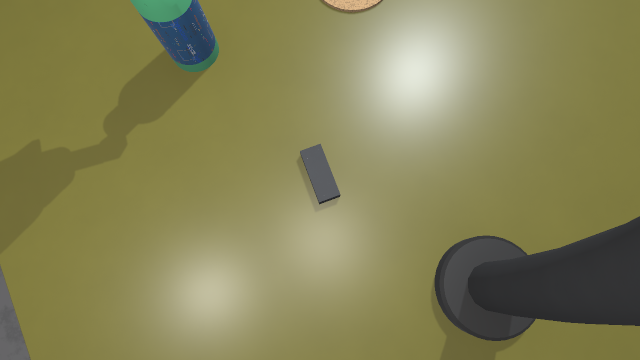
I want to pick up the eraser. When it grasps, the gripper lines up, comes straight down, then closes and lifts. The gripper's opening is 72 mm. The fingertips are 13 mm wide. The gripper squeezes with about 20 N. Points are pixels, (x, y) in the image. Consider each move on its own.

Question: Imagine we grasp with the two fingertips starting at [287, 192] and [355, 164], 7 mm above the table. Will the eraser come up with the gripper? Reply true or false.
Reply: true

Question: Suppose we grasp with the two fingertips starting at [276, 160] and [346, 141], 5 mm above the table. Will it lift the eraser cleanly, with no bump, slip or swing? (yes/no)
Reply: yes

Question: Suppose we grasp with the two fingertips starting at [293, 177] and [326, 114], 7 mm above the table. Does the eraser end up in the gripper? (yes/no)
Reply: no

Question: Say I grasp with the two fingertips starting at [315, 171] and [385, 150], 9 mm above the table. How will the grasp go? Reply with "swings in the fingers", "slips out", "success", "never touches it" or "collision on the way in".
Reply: collision on the way in

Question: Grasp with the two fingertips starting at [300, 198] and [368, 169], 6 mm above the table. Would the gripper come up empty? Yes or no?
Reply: No

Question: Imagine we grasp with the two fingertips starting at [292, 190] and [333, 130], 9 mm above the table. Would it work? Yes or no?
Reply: Yes

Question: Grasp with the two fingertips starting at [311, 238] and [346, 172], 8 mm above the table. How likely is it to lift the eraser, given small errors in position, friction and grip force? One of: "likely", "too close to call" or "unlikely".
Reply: unlikely

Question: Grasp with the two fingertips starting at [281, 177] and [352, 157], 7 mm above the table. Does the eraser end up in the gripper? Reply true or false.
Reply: true

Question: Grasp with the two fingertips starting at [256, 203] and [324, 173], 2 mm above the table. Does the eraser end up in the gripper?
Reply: No.

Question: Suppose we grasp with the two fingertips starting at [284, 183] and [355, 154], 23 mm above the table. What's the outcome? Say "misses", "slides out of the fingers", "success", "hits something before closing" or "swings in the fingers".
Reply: misses

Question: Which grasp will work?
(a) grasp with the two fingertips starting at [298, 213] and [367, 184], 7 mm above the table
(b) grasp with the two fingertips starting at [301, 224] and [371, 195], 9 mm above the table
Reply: (a)
